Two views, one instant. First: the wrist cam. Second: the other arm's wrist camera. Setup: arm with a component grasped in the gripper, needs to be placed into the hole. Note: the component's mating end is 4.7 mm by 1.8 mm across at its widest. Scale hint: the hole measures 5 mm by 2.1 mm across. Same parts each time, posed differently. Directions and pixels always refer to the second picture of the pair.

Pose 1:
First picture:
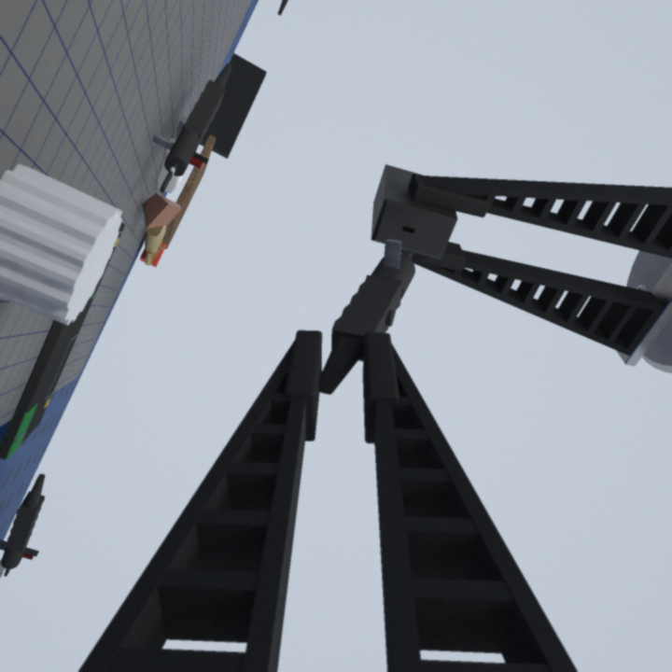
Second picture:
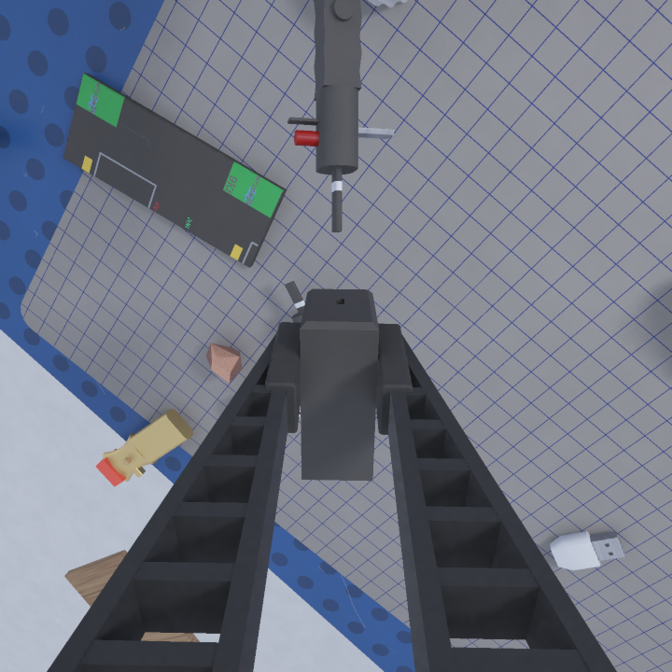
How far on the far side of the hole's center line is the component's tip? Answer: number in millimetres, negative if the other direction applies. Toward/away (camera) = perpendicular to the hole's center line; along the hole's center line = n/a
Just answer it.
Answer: 0.7

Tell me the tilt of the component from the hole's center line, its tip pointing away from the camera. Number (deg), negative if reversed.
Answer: -14.9
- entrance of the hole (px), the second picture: (340,301)

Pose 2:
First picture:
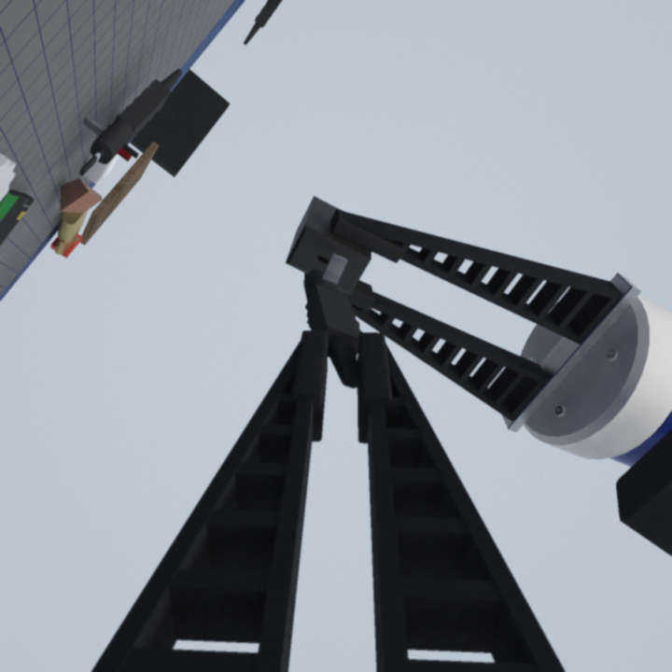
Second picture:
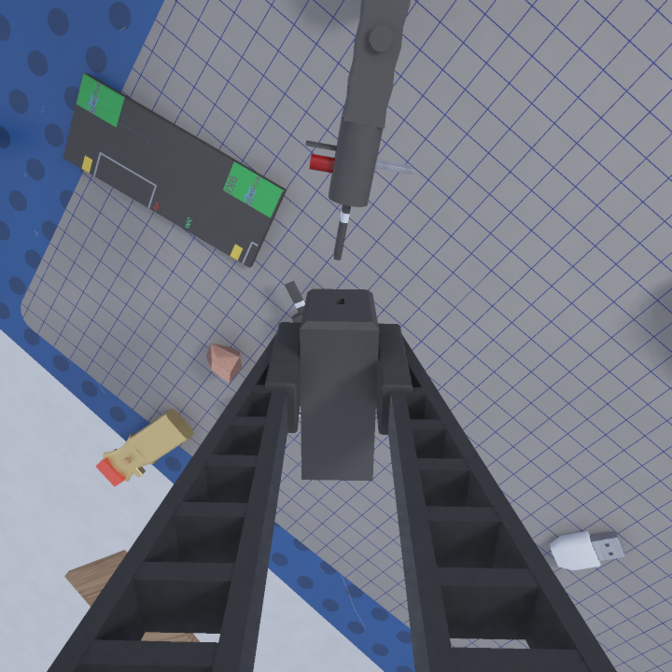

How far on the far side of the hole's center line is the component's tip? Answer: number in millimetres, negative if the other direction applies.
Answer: 0.9

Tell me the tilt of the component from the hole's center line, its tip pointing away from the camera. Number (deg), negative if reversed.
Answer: 6.4
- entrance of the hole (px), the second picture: (340,301)

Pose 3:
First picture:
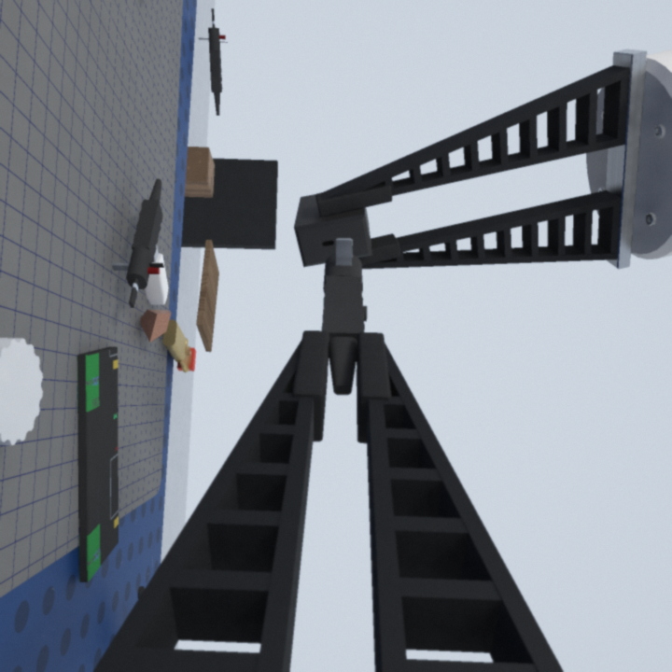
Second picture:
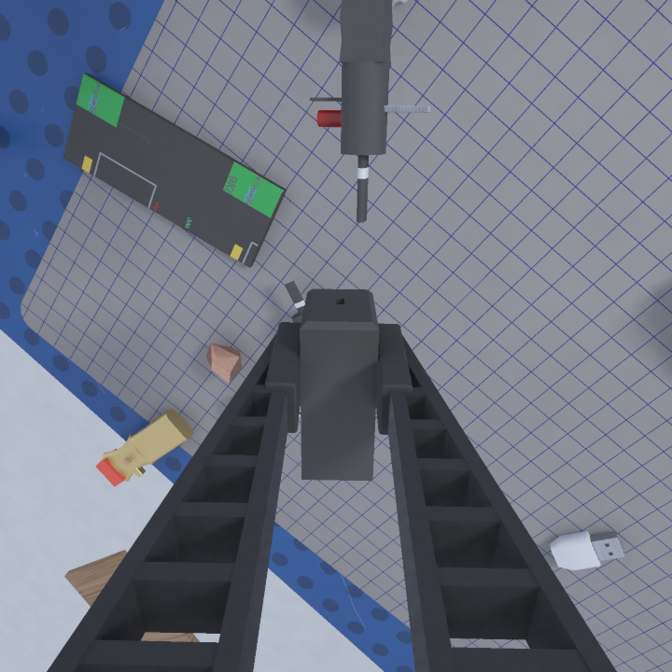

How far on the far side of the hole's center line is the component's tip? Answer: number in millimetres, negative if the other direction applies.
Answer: -7.0

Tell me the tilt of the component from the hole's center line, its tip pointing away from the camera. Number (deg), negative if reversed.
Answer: 0.0
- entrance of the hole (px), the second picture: (340,301)

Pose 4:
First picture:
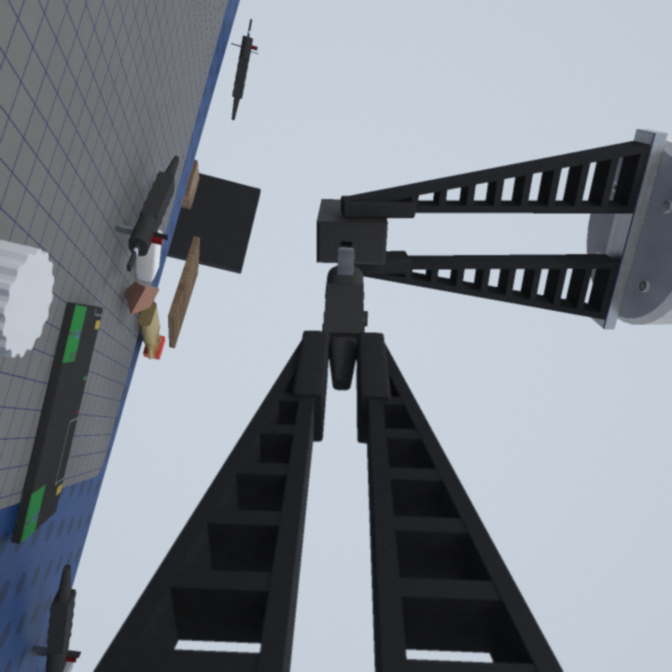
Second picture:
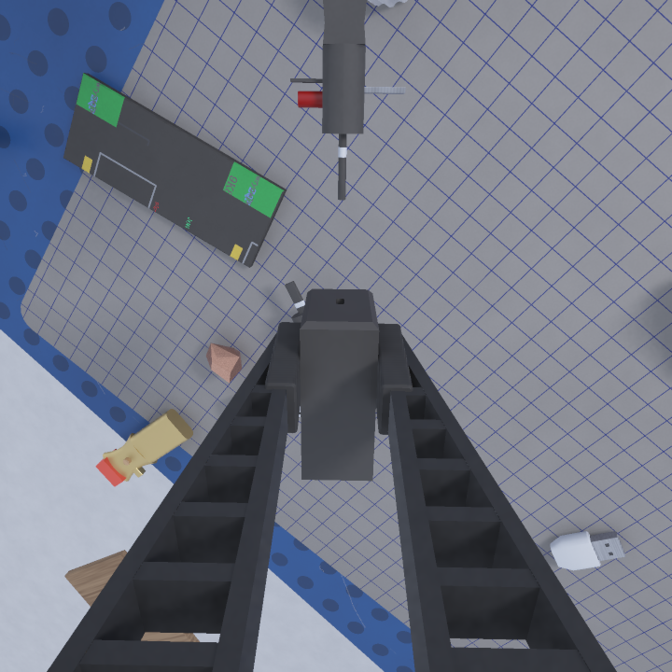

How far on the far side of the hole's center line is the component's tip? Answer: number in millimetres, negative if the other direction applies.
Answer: 0.0

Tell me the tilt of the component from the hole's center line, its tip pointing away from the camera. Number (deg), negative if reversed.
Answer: 0.0
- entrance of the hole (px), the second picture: (340,301)

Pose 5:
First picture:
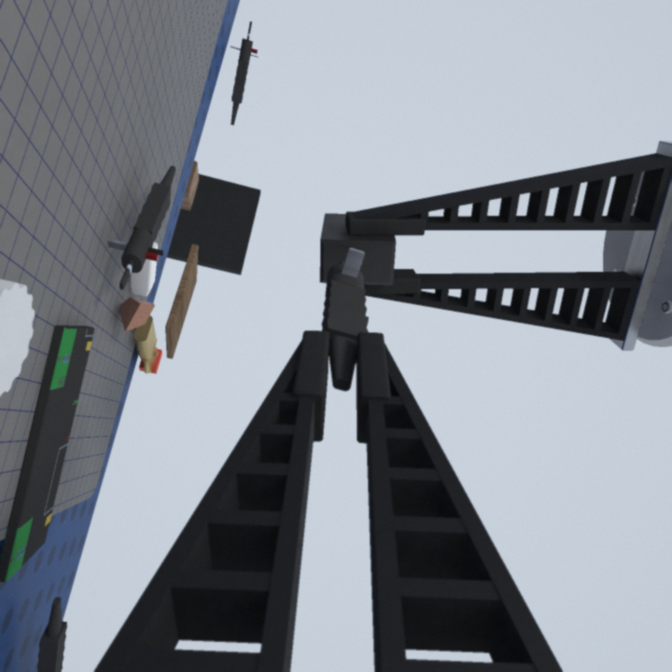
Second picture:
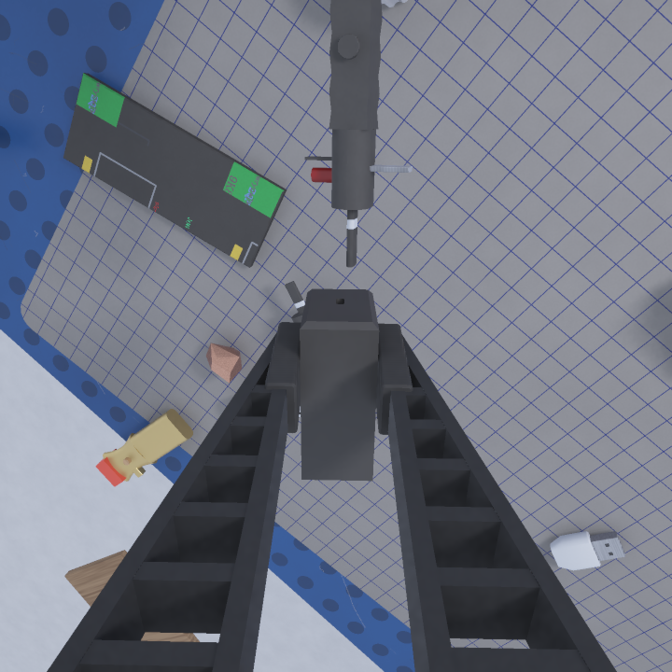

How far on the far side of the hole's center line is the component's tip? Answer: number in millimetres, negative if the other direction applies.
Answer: 2.3

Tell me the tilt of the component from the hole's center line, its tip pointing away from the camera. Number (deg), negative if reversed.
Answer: 0.0
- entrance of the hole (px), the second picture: (340,301)

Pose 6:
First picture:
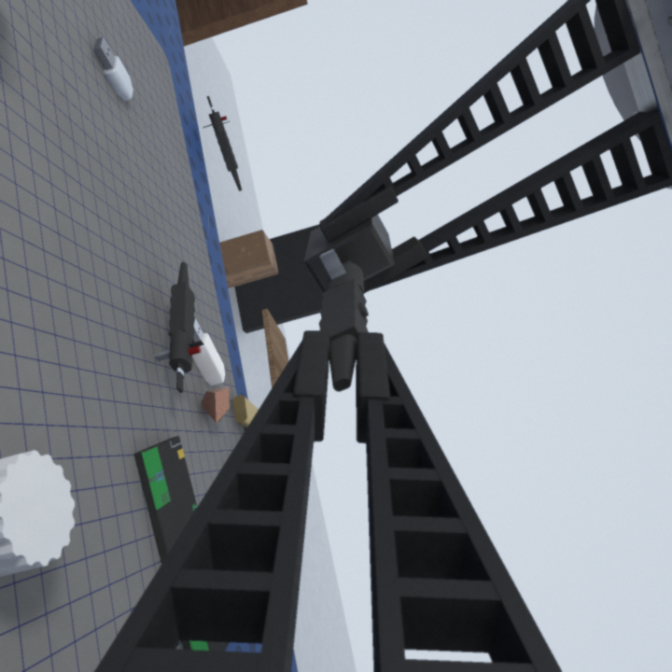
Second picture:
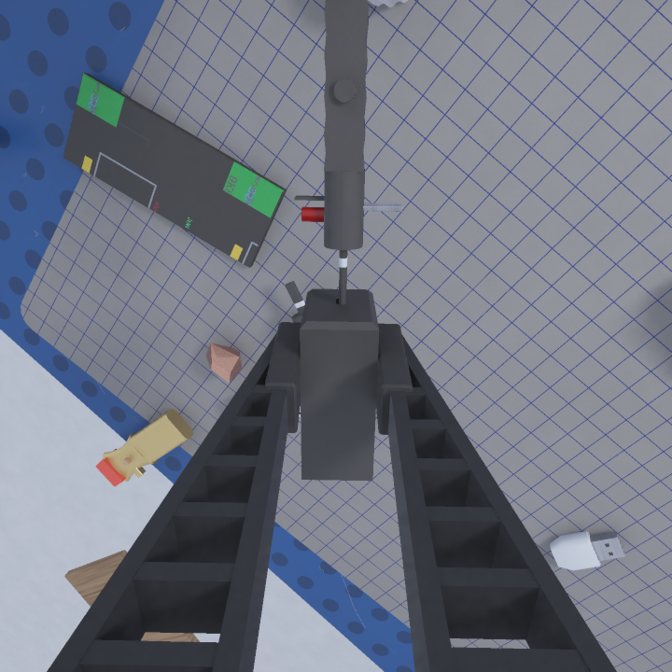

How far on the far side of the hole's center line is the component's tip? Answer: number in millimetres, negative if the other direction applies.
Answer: -1.0

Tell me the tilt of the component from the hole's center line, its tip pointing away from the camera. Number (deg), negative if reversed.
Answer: 0.0
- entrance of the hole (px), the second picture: (340,301)
